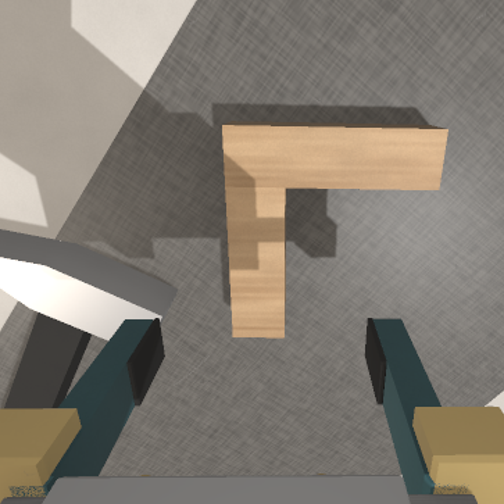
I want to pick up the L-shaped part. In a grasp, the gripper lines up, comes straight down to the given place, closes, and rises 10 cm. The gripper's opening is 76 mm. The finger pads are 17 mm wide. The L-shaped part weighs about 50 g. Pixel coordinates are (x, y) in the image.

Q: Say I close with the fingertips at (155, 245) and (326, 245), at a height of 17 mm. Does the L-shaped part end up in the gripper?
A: Yes.
